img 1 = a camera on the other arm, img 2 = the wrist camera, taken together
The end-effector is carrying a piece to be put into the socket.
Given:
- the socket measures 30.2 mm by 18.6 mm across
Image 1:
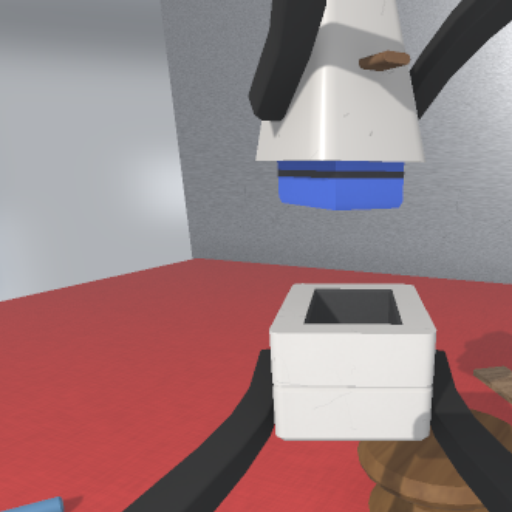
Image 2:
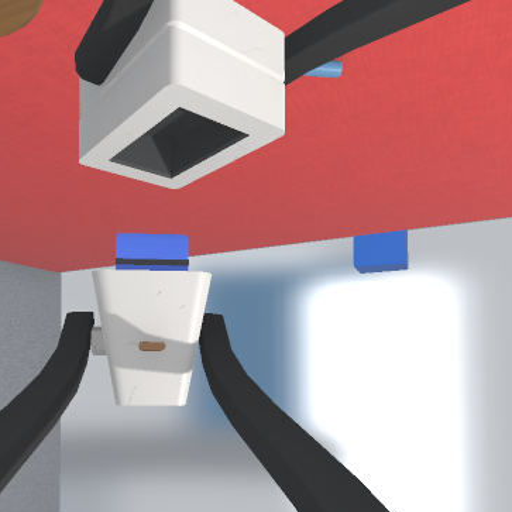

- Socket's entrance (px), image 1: (353, 304)
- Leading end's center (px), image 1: (337, 205)
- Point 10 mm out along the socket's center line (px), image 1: (353, 260)
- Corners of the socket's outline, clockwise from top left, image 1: (317, 289), (389, 289), (399, 323), (307, 322)
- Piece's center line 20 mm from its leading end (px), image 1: (336, 113)
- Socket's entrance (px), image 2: (174, 148)
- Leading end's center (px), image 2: (151, 247)
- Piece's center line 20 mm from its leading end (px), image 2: (151, 319)
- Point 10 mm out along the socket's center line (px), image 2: (174, 189)
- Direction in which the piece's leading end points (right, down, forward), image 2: [0.00, -1.00, 0.04]
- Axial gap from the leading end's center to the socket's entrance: 21 mm
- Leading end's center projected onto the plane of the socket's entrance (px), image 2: (152, 174)
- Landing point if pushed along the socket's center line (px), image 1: (337, 288)

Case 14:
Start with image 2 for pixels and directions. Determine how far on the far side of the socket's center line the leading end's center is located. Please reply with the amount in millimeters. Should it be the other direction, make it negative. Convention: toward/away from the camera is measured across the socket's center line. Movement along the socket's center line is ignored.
16

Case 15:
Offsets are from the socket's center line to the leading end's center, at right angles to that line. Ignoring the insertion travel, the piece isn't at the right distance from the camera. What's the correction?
Bring it closer to the camera.

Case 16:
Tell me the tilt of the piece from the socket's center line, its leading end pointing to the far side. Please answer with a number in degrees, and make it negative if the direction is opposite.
0

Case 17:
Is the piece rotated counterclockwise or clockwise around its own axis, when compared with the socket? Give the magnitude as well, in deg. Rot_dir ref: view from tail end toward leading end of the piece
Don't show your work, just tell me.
32° counterclockwise

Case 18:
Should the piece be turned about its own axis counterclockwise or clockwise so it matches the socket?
Clockwise

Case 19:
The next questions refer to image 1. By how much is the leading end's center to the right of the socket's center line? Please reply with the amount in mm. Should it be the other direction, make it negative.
-4

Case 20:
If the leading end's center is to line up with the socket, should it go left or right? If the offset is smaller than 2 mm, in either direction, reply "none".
Right
